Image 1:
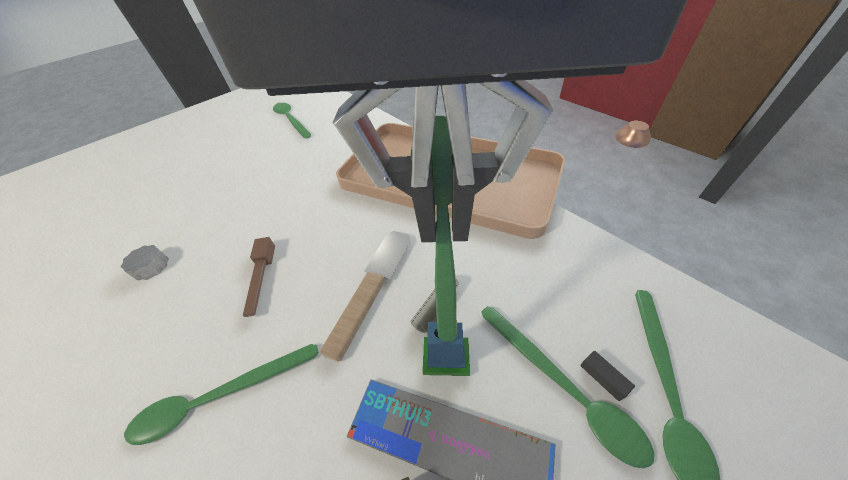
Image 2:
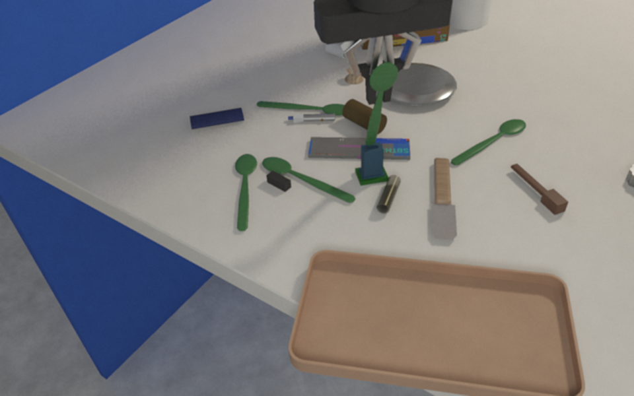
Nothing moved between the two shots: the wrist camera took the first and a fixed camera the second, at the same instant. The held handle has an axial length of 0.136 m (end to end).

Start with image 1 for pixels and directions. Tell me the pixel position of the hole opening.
(445, 332)
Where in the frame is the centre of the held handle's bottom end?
(447, 339)
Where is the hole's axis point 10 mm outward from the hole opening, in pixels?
(444, 326)
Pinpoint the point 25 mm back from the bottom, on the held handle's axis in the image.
(446, 310)
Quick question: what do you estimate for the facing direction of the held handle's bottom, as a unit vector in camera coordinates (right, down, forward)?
[0.07, 0.86, 0.51]
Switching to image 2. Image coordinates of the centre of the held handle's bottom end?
(369, 144)
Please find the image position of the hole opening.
(372, 147)
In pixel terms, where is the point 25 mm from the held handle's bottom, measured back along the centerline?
(372, 131)
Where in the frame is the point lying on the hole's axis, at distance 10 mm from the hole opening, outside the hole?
(372, 140)
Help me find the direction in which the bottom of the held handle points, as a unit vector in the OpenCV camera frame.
[-0.04, 0.49, 0.87]
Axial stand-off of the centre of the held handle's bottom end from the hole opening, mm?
1 mm
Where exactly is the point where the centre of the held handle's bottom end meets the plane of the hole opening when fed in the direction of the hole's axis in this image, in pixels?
(369, 144)
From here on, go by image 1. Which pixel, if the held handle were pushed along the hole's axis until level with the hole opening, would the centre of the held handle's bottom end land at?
(447, 340)
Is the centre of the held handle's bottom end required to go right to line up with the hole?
no
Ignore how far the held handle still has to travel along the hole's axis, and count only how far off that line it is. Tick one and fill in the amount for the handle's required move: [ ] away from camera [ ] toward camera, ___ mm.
Away from camera, 5 mm
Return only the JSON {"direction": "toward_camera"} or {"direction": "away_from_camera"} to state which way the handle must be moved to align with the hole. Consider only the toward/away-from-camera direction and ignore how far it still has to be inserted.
{"direction": "away_from_camera"}
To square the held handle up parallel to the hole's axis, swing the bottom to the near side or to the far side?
far side
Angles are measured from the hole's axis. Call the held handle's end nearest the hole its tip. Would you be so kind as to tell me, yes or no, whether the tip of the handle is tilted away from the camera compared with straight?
No
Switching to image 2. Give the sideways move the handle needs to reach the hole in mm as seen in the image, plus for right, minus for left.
+3 mm
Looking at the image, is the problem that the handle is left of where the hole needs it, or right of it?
It's left of it.
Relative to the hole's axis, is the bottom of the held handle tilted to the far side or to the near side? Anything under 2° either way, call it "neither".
far side
